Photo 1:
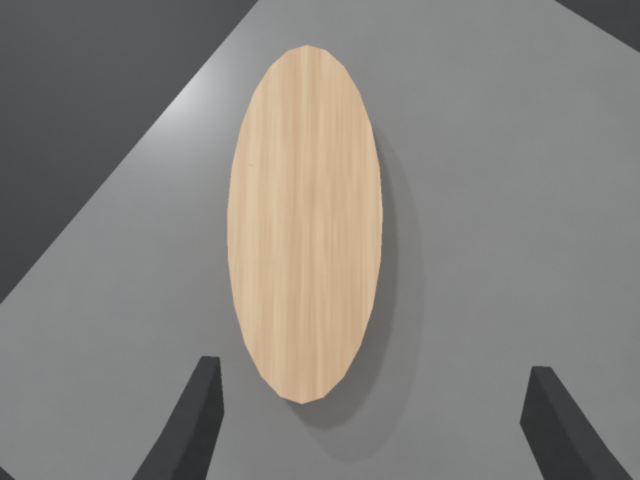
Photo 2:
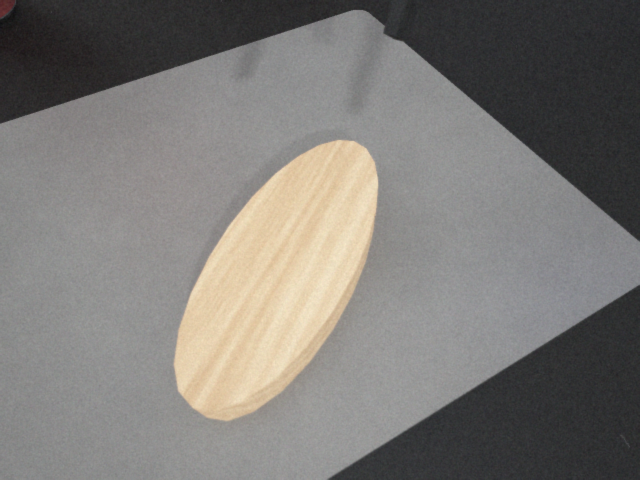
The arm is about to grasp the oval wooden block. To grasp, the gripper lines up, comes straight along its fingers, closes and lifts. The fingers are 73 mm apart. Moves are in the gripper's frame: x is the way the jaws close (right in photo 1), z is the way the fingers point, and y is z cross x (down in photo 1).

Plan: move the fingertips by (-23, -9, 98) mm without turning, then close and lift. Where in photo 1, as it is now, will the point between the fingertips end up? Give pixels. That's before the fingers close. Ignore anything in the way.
(302, 208)

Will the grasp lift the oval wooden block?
Yes

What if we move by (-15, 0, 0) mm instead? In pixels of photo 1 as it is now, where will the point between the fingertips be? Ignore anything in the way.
(312, 389)

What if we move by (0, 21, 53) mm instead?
(361, 337)

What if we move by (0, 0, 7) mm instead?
(371, 373)

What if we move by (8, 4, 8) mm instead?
(401, 384)

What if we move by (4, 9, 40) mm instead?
(376, 329)

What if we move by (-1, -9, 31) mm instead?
(365, 294)
